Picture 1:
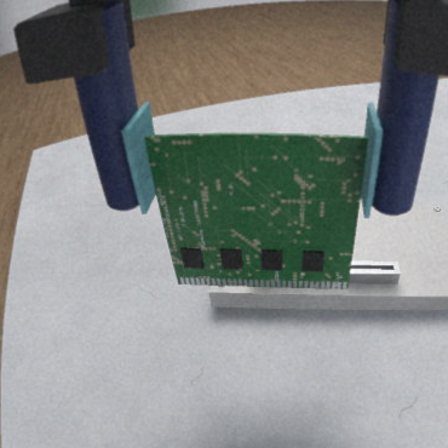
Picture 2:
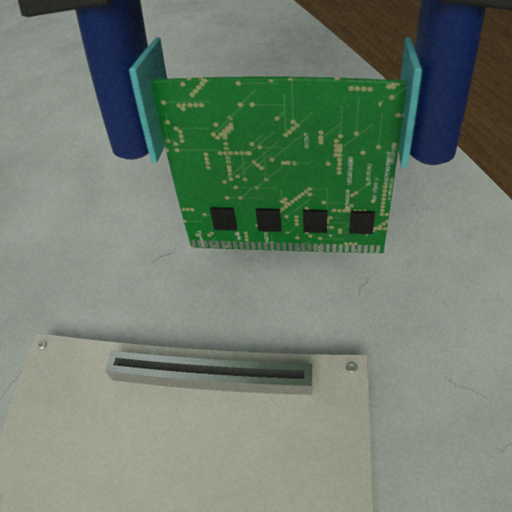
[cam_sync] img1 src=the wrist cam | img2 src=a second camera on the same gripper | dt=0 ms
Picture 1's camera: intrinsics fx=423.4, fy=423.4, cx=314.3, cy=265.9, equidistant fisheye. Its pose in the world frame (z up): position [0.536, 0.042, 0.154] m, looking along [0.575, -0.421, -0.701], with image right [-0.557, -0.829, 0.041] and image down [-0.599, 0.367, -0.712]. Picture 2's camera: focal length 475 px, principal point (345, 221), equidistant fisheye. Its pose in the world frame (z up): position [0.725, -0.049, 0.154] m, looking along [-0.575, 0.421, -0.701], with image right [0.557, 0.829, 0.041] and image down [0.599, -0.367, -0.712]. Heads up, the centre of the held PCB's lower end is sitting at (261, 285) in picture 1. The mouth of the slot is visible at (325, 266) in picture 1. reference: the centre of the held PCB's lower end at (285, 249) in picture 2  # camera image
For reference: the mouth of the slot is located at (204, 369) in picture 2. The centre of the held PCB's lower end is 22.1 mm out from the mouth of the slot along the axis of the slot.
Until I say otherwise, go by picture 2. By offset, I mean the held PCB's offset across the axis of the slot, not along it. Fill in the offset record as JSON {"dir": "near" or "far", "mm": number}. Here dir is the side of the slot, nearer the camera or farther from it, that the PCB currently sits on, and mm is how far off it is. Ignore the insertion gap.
{"dir": "far", "mm": 24.5}
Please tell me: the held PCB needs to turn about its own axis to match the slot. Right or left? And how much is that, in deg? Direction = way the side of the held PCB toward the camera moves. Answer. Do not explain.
0 deg
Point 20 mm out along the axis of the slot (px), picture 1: (327, 232)
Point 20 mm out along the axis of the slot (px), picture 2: (190, 337)
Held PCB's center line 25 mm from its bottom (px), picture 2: (281, 191)
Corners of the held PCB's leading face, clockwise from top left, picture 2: (195, 244), (379, 250), (380, 253), (194, 248)
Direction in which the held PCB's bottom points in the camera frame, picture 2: [-0.04, 0.71, 0.70]
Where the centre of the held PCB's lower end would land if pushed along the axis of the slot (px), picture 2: (289, 290)
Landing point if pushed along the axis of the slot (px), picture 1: (264, 322)
